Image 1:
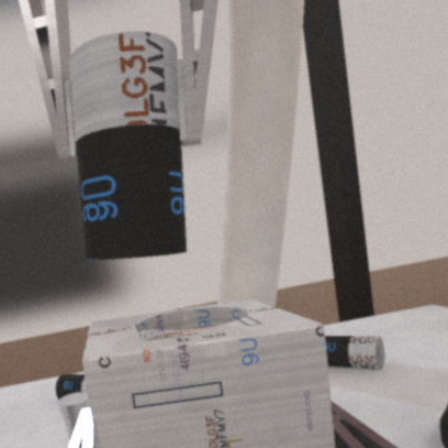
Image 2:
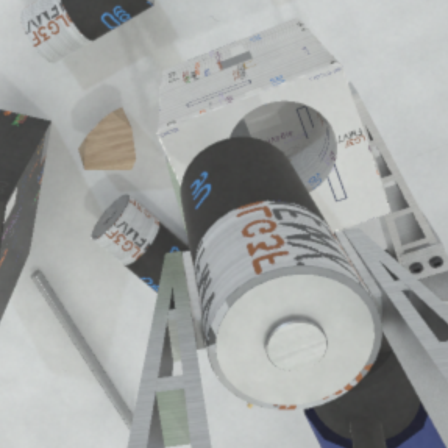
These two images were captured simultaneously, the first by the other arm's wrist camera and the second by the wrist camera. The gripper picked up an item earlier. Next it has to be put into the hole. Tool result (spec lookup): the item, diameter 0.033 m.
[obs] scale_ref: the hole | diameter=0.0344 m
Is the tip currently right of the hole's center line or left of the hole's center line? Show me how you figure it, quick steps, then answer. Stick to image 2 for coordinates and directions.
Tip at [238, 190], hole at [281, 152]
Gap along the axis ≈ 22.0 mm
Pushed straight in, it lands at [231, 156]
Its miss has a component of 49.3 px left
Scale that way ≈ 3.21 px/mm
Offset = 49.3 / 3.21 = 15.4 mm
Answer: left
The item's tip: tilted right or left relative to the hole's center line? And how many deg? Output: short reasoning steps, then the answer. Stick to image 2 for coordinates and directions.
Tip at [238, 190]
50 mm back along its center line: [281, 304]
If it were straight, that would be at [262, 307]
The difference has a component of 18.3 px right
At about 4.93 px/mm, that's 18.3 / 4.93 = 3.7 mm
Its tail end leans asin(3.7 / 50) = 4° that way, so its tip points left
Answer: left, 4 degrees
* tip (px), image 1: [135, 256]
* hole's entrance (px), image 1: [192, 317]
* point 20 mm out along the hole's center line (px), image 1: [184, 255]
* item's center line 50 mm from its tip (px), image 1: [124, 94]
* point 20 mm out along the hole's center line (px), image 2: [293, 182]
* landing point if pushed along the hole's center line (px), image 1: [144, 322]
